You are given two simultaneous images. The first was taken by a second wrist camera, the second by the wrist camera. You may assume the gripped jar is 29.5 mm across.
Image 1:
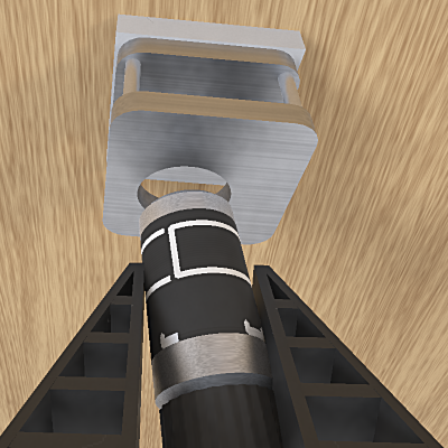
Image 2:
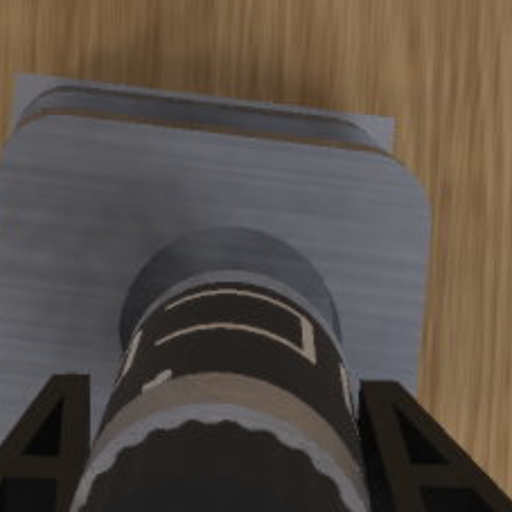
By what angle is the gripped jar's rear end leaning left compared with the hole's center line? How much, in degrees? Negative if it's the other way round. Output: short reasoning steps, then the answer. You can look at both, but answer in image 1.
Leading end at (184, 213)
50 mm back along its center line: (216, 399)
If it were straight, that would be at (191, 400)
The difference has a component of 24.8 px right
At about 4.2 px/mm, that's 24.8 / 4.2 = 5.9 mm
Its rear end leans asin(5.9 / 50) = 7° that way, so its leading end points left
=> -7
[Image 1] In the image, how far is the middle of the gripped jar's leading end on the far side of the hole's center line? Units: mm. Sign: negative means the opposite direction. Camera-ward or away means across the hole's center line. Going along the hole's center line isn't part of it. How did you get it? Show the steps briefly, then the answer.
Image 1: leading end at (184, 213), hole at (183, 195)
Image 2: leading end at (235, 380), hole at (229, 340)
Let g be the gap along the axis, d the offset away from image 1's camera, and s the offset to the right in image 1
s ≈ 0.0 mm
In image 1 it looks 5.4 mm out along the axis: 0.83 g + 0.56 d = 5.4
In image 2 it looks 4.9 mm out along the axis: 0.31 g - 0.93 d - 0.19 s = 4.9
Solving: g = 8.2 mm, d = -2.5 mm
=> -2.5
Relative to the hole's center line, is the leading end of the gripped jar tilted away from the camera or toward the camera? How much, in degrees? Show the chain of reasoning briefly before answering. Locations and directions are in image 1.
Leading end at (184, 213)
50 mm back along its center line: (216, 399)
If it were straight, that would be at (191, 400)
The difference has a component of 0.8 px away from the camera
At about 1.35 px/mm, that's 0.8 / 1.35 = 0.6 mm
Its rear end leans asin(0.6 / 50) = 1° that way, so its leading end points toward the camera
=> Toward, 1°
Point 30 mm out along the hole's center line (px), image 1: (187, 286)
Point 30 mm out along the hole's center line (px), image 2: (251, 426)
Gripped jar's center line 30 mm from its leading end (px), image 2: (227, 477)
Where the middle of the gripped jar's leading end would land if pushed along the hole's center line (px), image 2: (230, 358)
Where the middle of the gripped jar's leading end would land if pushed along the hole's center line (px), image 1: (183, 190)
